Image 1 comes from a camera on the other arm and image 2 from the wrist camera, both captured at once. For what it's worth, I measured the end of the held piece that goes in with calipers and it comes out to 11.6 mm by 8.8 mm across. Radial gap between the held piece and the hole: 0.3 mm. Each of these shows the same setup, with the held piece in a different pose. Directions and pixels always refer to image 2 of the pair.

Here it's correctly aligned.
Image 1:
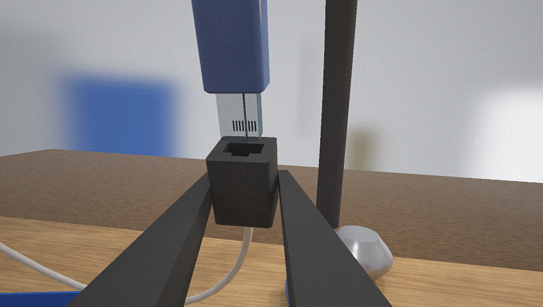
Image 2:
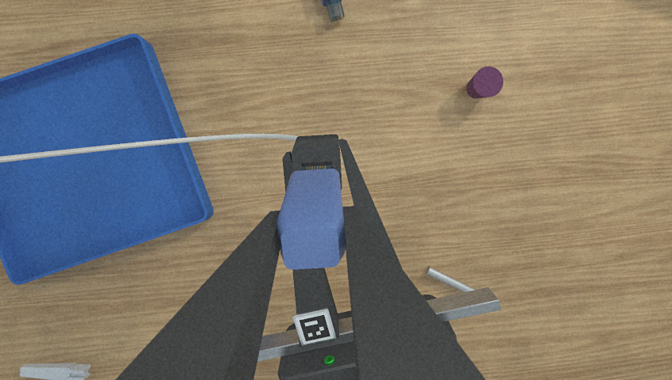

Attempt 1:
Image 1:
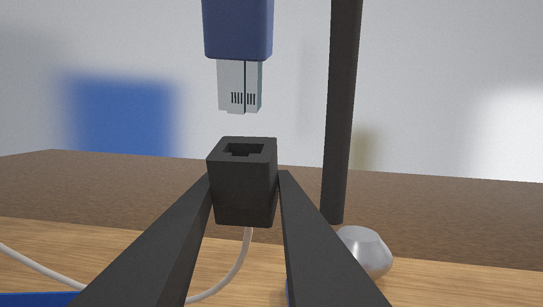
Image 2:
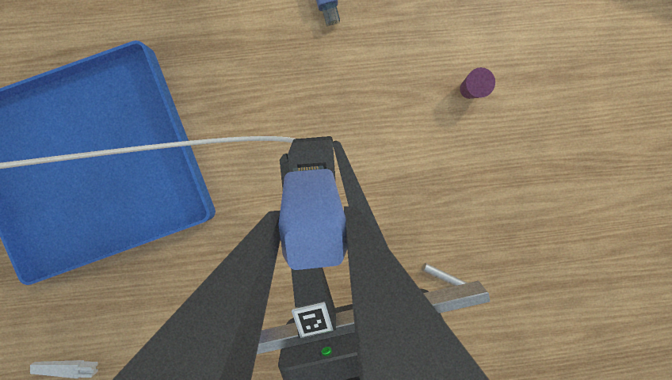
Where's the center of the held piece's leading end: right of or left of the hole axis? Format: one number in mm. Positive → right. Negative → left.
-1.2
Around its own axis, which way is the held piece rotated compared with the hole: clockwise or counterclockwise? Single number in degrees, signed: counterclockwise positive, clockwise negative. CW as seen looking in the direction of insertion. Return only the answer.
-0.7
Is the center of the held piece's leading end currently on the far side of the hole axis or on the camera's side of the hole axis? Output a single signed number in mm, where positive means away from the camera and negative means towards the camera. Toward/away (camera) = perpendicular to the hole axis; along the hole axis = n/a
-2.4
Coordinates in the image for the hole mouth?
(312, 171)
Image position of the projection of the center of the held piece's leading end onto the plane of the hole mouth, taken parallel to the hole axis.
(310, 165)

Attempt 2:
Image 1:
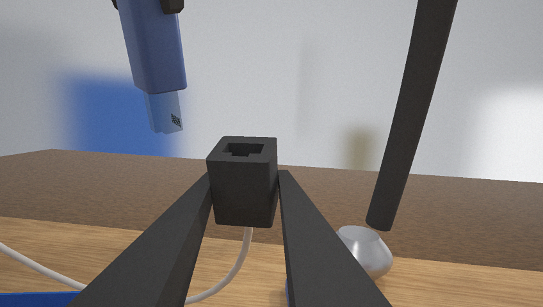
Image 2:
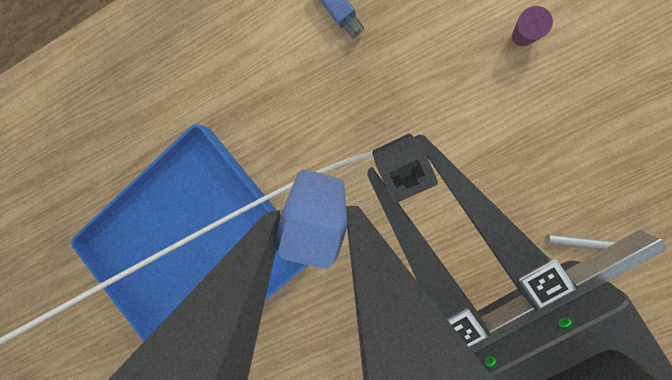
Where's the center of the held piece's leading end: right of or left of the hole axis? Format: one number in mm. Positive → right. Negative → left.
-33.9
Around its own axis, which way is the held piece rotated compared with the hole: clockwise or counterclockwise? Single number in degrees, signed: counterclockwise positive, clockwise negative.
-41.6
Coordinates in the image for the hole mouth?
(407, 174)
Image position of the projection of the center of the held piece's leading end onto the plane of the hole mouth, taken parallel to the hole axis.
(319, 179)

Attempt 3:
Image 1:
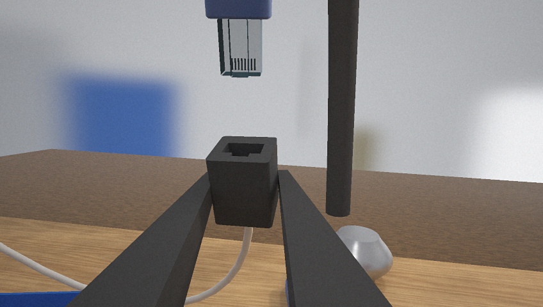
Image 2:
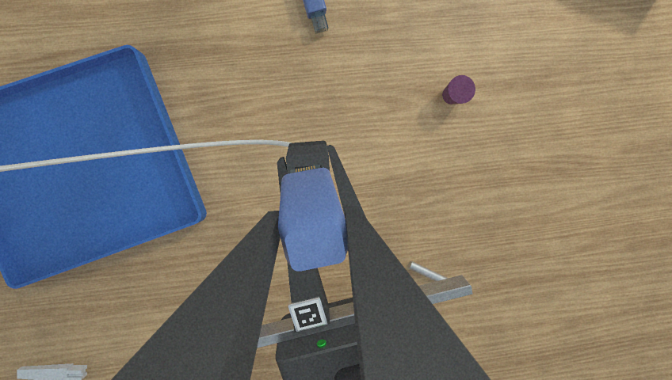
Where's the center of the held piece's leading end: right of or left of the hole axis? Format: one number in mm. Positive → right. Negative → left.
-0.9
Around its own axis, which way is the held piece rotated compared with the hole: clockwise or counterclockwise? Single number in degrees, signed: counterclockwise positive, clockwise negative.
+5.6
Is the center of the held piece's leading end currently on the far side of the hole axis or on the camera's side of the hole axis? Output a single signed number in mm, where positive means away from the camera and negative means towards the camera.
-6.4
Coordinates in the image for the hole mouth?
(308, 173)
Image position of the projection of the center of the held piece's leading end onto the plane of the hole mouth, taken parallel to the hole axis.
(306, 159)

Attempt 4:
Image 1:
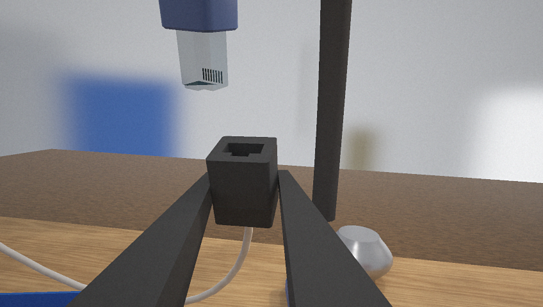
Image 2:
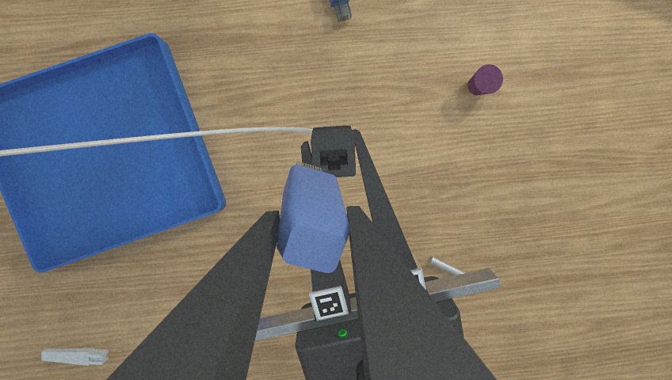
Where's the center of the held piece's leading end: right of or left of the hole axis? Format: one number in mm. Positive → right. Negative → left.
-9.8
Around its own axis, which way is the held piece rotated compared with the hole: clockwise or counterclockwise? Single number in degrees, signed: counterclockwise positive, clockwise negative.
-22.4
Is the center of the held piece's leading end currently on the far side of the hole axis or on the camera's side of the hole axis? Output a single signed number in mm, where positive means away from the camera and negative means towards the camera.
+0.9
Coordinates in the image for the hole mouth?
(333, 157)
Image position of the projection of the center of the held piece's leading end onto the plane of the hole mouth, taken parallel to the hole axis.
(311, 158)

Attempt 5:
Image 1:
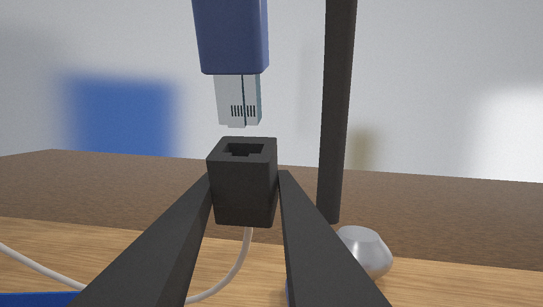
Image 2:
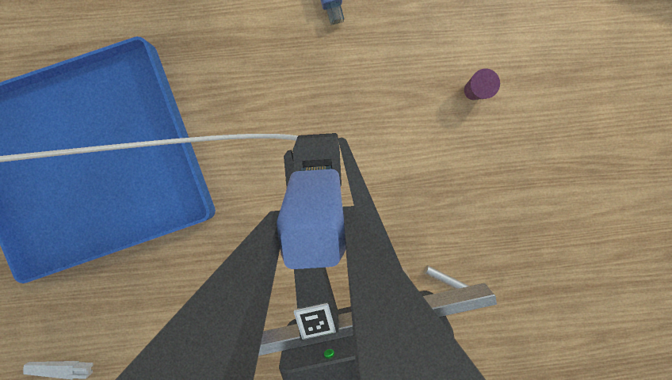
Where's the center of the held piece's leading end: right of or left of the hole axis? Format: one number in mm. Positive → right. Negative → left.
0.0
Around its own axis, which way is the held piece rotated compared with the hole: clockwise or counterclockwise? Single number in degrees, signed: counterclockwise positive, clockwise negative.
0.0
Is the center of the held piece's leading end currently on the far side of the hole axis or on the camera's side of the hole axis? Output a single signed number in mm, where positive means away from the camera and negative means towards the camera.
0.0
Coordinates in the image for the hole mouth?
(317, 168)
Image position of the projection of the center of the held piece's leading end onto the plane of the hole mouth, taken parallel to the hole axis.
(317, 168)
